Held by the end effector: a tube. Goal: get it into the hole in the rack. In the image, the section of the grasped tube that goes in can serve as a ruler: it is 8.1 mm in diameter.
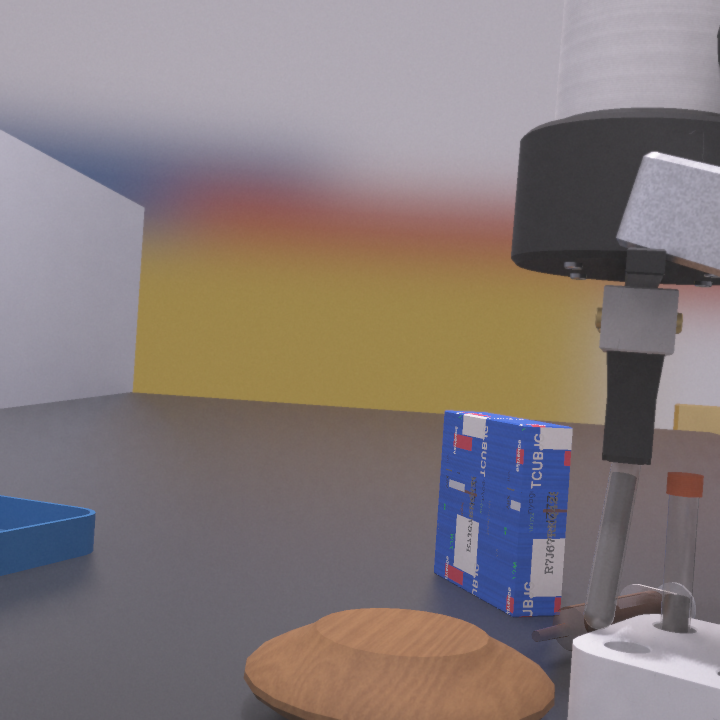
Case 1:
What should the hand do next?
Tilt the tube's tail end 6.2° to the left and 18.4° toward the viewer, pivoting on its tip. Move the tube 8.2 mm to the right and 9.2 mm toward the viewer. Then slide it straight in.
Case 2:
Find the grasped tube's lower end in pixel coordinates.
[596, 628]
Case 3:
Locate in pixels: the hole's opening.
[627, 646]
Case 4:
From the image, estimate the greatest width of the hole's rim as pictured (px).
47 px
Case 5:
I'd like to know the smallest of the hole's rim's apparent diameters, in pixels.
12 px
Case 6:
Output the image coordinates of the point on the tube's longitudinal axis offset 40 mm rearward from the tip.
[622, 484]
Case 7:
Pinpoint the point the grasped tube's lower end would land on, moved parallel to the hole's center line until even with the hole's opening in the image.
[595, 633]
